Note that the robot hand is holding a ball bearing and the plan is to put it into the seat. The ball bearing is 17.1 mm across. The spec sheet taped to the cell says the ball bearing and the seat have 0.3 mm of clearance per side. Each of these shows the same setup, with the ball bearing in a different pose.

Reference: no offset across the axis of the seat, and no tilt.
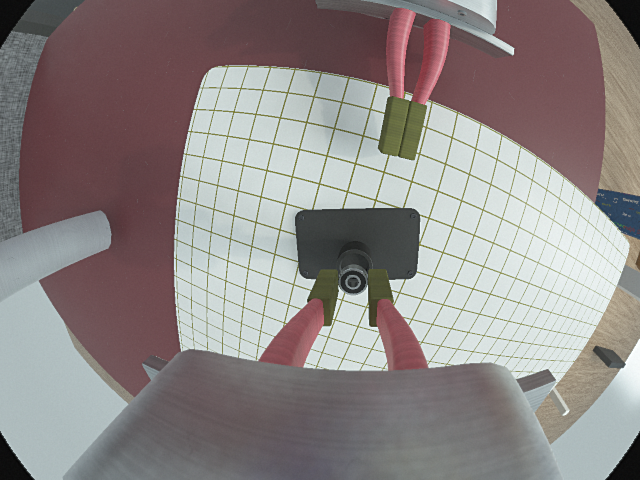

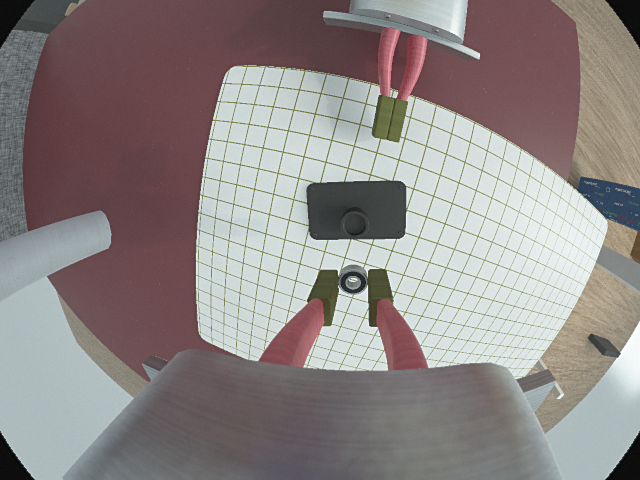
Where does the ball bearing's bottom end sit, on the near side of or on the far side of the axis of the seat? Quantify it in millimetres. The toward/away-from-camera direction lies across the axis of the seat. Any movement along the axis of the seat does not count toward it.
Far side, 14 mm
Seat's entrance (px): [354, 225]

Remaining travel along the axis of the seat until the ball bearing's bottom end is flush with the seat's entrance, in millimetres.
Can't tell exactly from nearly end-on: probably 59 to 80 mm. A look from the side would help.

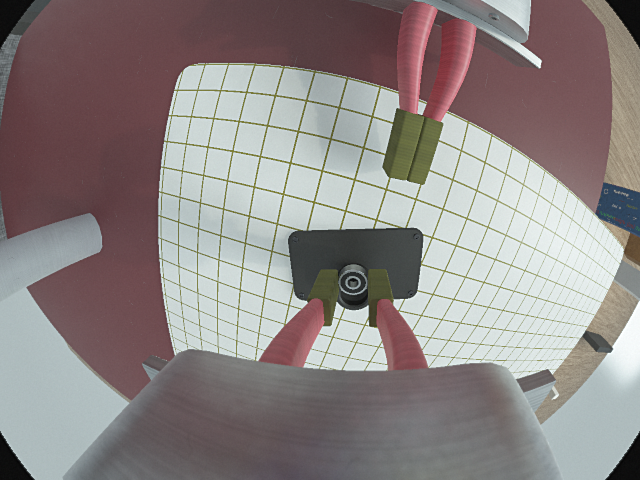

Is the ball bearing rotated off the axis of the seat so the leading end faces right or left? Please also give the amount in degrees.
Right, 3°

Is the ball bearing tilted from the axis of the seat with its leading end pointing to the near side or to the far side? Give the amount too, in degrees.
Near side, 3°

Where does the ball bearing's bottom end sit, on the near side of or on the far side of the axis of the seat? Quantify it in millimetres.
Near side, 14 mm
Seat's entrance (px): [354, 295]
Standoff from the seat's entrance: 2 mm

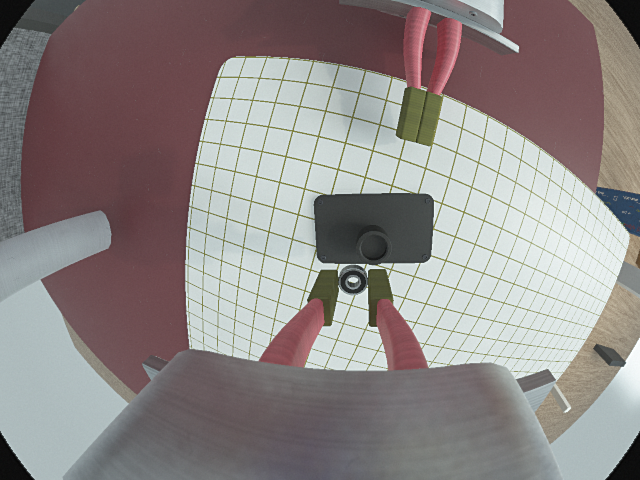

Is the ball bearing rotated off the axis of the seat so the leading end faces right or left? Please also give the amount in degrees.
Left, 2°

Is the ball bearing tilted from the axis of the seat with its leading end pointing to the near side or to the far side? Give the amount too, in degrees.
0°

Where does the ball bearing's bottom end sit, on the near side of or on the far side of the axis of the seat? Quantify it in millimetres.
Far side, 10 mm
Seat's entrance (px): [374, 248]
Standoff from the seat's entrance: 26 mm

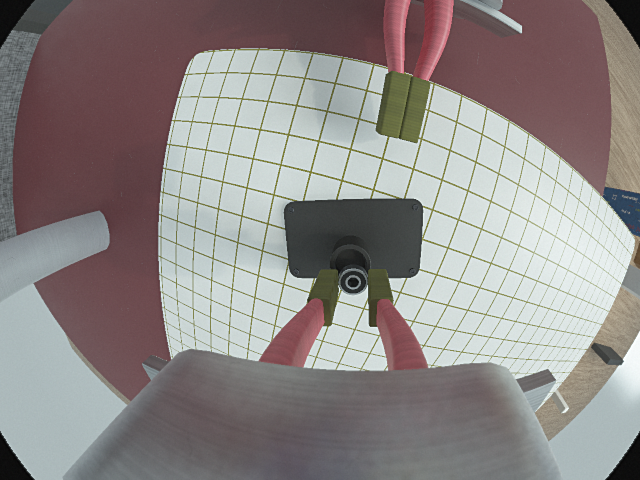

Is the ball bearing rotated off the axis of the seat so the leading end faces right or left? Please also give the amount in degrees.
Left, 2°

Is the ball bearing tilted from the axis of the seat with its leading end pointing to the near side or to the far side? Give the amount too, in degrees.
Near side, 1°

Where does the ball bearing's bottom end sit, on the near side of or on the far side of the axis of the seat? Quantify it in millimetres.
Far side, 8 mm
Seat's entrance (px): [350, 264]
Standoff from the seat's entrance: 1 mm

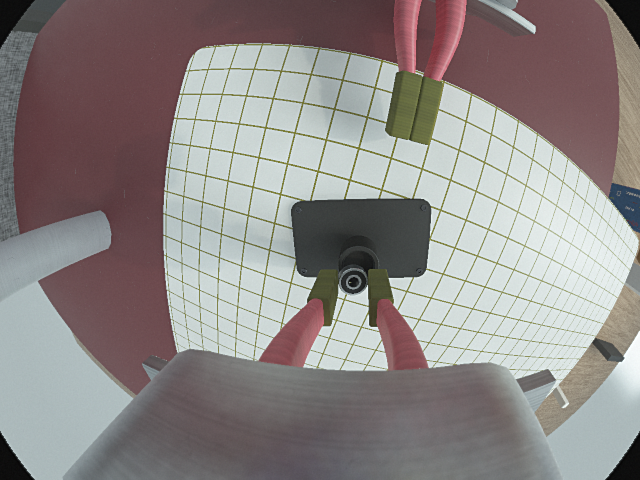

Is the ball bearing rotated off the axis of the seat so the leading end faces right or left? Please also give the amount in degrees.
Left, 9°

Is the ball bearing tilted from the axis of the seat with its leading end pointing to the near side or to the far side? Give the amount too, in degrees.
Far side, 4°

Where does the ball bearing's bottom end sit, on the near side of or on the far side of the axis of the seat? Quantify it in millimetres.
Far side, 7 mm
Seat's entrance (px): [358, 266]
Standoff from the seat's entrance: 2 mm

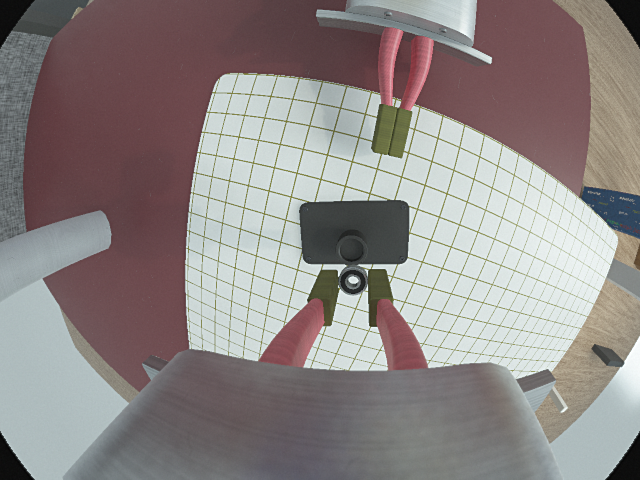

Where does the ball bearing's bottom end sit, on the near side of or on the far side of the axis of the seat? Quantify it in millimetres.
Far side, 4 mm
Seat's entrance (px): [351, 251]
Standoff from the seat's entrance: 41 mm

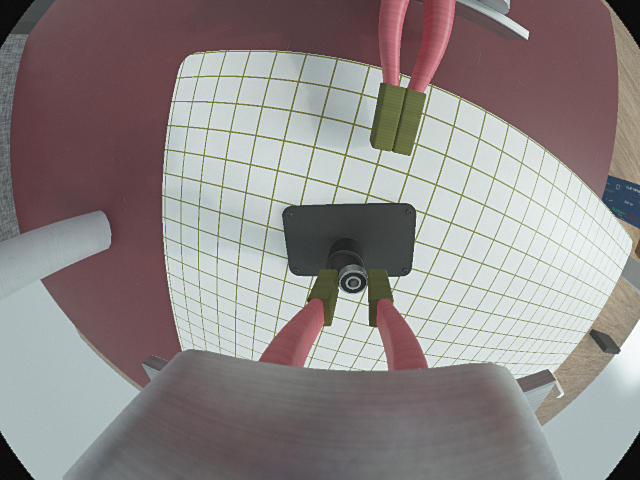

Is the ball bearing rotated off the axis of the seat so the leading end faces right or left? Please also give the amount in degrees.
Left, 6°

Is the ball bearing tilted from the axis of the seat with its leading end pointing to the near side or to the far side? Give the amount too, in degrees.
Near side, 3°
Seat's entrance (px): [344, 268]
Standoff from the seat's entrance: 10 mm
